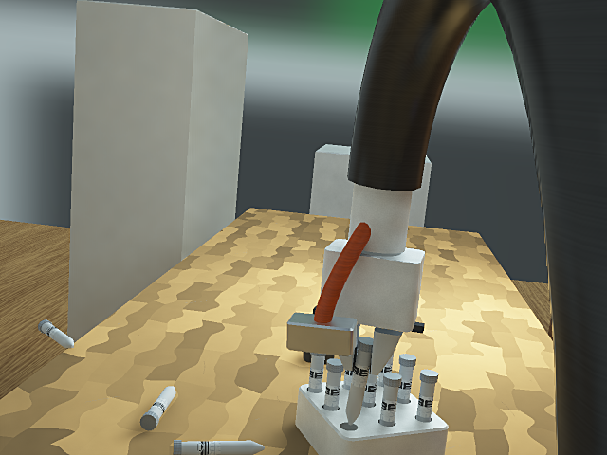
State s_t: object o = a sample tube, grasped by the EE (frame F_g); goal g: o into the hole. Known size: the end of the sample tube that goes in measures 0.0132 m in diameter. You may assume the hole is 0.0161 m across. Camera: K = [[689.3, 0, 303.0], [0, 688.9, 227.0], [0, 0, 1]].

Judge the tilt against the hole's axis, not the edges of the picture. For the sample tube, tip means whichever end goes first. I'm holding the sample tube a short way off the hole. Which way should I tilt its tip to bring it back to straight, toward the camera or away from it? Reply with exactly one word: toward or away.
toward
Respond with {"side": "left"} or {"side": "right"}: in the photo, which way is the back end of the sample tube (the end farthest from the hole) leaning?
{"side": "right"}
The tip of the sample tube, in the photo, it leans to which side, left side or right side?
left
